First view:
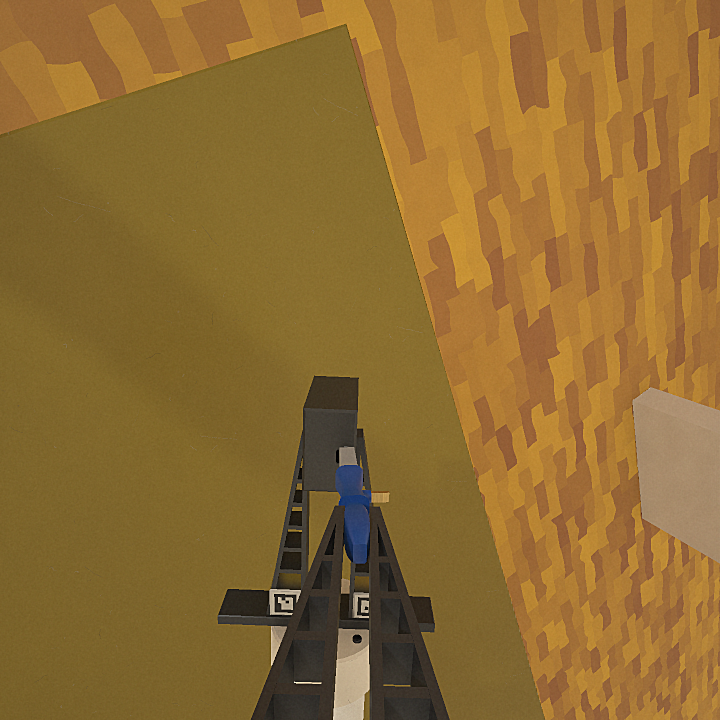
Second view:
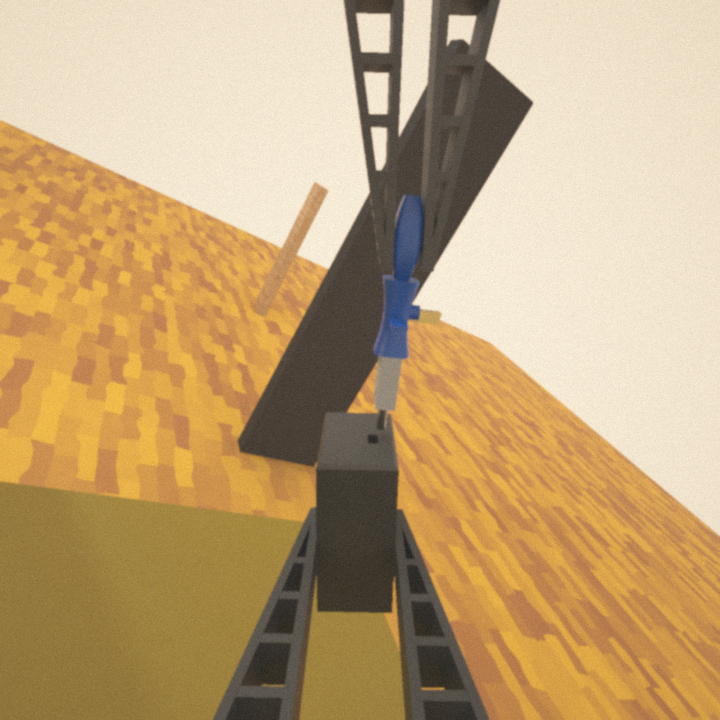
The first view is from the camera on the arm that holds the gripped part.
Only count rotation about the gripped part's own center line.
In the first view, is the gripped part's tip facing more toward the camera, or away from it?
away
